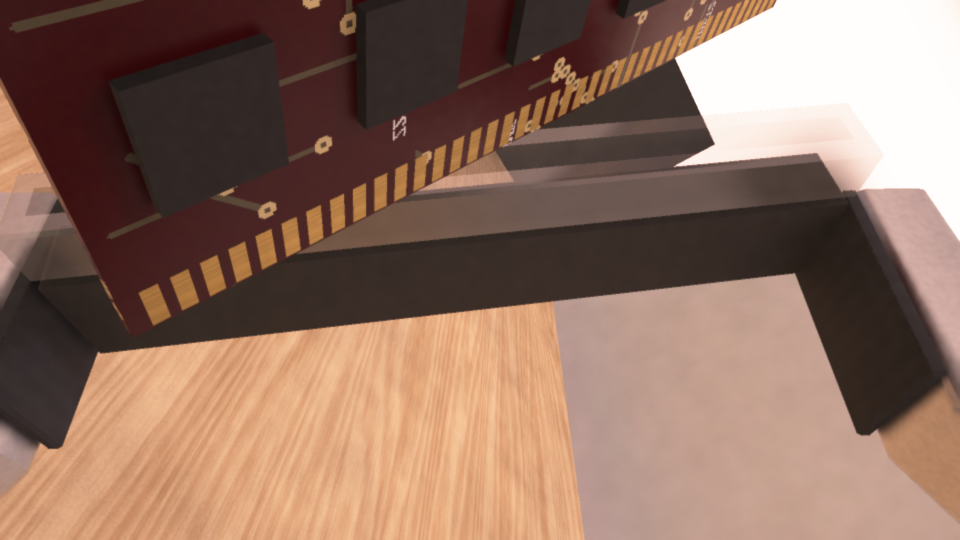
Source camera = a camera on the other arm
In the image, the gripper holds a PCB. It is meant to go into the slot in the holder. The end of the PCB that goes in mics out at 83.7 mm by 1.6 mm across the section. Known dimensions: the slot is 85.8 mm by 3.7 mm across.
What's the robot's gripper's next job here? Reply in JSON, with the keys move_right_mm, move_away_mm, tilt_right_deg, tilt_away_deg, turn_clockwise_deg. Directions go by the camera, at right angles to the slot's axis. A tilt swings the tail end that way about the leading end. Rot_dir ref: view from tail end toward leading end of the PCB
{"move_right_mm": -8.7, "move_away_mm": -1.7, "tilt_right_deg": -6, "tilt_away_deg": -4, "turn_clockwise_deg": 34}
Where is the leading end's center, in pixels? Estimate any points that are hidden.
(553, 114)
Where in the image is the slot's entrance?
(465, 162)
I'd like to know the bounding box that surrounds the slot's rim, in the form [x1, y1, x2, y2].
[25, 116, 853, 216]
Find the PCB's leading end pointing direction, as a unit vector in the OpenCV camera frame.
[-0.14, 0.63, 0.77]
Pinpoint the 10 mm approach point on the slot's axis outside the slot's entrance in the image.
(464, 84)
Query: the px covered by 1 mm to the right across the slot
9.6
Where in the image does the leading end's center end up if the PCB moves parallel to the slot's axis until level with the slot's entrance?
(548, 155)
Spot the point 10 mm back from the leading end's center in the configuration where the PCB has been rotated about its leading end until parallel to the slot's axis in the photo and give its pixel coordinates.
(566, 25)
